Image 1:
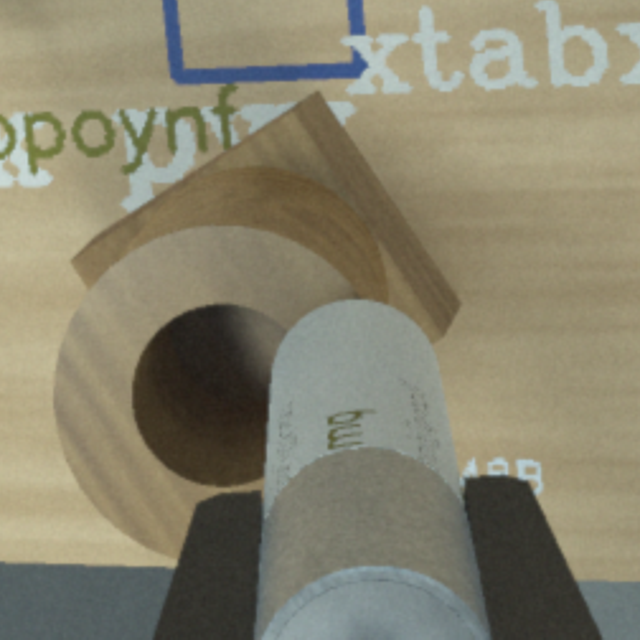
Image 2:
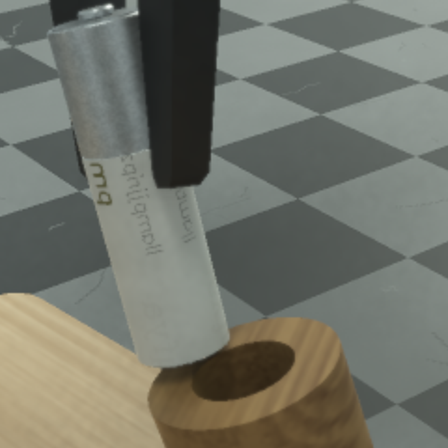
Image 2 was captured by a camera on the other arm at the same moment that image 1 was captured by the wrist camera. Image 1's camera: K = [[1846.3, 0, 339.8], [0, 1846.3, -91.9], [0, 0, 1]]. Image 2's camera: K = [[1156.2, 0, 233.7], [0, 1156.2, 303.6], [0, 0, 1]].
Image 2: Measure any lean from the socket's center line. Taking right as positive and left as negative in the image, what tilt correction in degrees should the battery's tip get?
6°
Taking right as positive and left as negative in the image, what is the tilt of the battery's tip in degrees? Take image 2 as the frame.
-6°
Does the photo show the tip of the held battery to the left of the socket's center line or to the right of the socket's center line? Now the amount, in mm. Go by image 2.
Left, 7 mm
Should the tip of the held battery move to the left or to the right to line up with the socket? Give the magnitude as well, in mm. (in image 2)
Right, 7 mm
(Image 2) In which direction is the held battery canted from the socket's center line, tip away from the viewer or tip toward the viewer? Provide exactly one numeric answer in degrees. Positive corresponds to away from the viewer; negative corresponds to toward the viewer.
-5
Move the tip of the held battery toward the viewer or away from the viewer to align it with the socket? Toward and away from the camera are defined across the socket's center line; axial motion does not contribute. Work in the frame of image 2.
Toward
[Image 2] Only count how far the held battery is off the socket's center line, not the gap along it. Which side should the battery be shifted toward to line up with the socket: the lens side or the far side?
the lens side
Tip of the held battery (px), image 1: (355, 379)
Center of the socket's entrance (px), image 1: (222, 395)
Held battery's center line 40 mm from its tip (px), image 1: (369, 604)
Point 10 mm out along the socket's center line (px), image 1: (212, 424)
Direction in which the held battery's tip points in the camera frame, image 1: [-0.01, -0.10, 0.99]
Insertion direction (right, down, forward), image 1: [0.02, 0.03, 1.00]
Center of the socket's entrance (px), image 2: (243, 369)
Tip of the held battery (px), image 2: (184, 348)
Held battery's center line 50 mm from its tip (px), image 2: (97, 17)
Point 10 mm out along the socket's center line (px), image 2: (221, 310)
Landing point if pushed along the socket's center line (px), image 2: (188, 359)
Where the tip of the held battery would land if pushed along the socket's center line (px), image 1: (355, 374)
